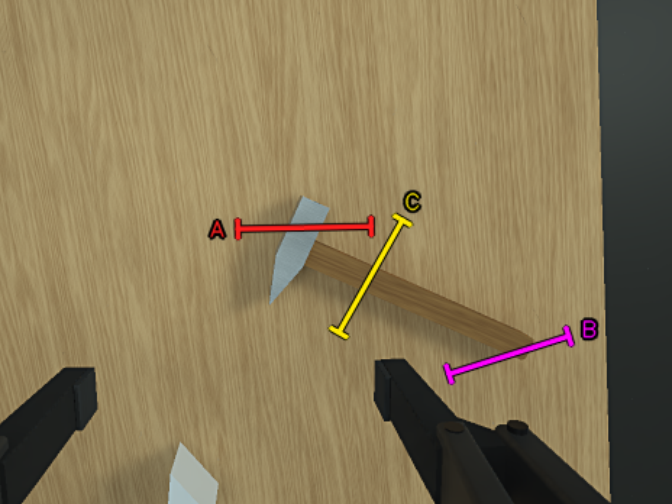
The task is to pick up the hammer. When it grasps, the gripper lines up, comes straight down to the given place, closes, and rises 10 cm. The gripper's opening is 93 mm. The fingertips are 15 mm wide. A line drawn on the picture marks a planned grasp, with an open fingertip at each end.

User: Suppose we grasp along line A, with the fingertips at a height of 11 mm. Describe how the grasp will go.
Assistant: It's held firmly, and lifts cleanly.
